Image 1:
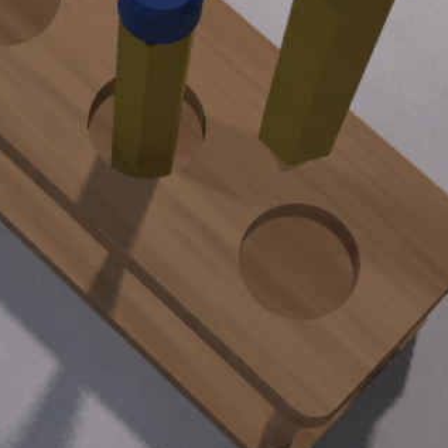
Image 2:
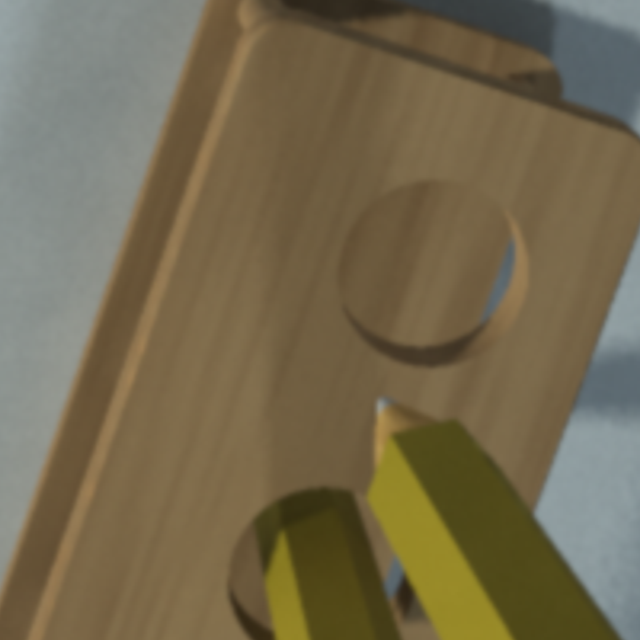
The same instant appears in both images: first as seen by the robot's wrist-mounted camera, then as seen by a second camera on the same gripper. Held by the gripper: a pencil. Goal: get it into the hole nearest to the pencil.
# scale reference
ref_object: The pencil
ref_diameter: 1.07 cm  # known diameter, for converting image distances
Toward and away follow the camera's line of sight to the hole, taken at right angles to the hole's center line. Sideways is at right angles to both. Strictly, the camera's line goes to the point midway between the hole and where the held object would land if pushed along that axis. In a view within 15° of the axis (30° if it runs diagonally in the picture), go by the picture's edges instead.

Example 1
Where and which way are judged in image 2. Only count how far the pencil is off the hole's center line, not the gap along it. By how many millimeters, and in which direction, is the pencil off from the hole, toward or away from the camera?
4 mm away from the camera

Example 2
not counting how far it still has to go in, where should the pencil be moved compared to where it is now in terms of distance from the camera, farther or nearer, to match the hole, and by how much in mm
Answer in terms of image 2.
nearer, 4 mm

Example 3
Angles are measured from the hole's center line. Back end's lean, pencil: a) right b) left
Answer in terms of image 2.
a

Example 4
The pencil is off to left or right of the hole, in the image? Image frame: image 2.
Left

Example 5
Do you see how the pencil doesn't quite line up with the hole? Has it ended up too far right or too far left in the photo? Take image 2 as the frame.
It's ended up too far left.

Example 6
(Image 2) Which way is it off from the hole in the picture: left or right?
Left

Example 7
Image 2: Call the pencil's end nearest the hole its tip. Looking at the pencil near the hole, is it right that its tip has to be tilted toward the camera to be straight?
No
